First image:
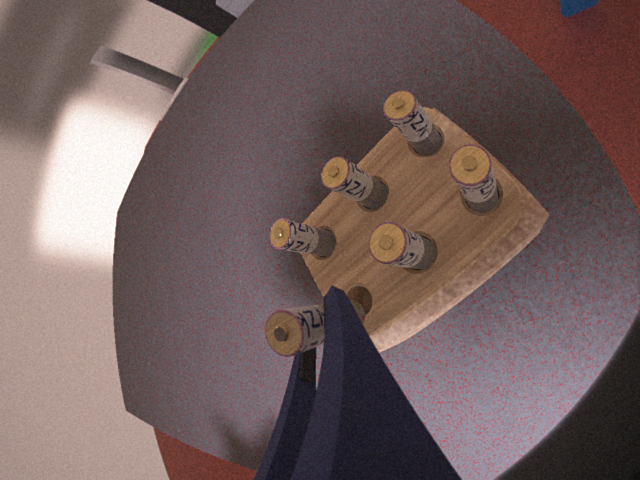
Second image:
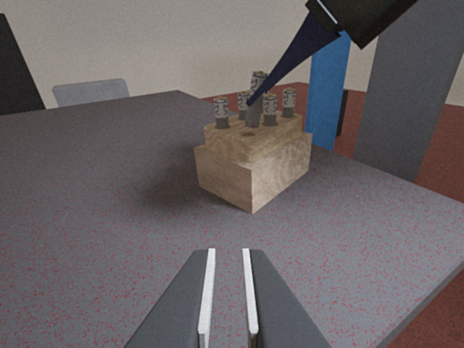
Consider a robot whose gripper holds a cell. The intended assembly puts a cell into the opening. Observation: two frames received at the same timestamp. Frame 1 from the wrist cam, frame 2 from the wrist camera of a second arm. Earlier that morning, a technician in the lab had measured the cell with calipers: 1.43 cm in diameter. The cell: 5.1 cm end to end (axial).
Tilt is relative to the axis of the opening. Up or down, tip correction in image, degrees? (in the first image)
Down 3°
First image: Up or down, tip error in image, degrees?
Up 3°
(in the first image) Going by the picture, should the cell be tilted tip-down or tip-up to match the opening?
tip-down
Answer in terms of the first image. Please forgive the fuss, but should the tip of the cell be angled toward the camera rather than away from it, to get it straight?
Yes
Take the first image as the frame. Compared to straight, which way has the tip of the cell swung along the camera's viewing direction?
Away from the camera
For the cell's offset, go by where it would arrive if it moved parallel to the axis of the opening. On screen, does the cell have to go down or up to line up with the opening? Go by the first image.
Up
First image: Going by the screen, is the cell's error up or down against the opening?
The error is down on the screen.
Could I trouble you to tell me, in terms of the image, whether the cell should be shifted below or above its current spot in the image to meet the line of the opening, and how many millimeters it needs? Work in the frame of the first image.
Above, 5.9 mm
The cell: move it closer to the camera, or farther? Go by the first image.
Farther
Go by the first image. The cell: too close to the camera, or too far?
Too close
